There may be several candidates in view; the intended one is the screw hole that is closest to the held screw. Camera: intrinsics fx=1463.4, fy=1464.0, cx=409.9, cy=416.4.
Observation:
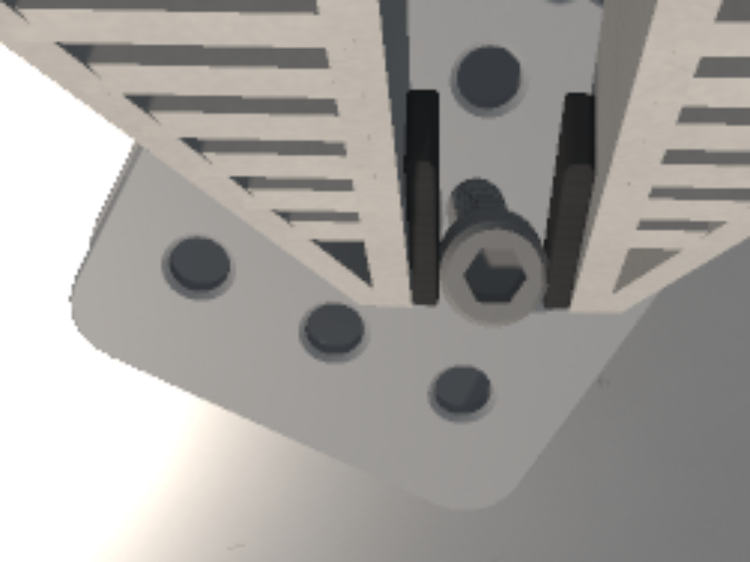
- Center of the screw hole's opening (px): (489, 79)
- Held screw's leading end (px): (475, 206)
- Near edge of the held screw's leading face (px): (470, 178)
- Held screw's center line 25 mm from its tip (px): (493, 269)
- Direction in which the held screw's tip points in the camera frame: [-0.02, -0.35, 0.94]
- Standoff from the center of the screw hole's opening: 27 mm
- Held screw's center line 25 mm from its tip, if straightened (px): (494, 325)
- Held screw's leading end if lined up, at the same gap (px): (509, 171)
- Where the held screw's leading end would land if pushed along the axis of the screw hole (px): (460, 110)
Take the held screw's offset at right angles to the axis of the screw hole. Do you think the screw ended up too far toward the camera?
No
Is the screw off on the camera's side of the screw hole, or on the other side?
the other side
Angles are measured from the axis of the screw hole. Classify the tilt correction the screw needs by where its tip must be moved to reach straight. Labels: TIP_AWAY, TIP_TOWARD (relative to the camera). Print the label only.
TIP_TOWARD
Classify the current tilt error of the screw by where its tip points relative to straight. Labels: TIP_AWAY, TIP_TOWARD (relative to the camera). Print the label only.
TIP_AWAY
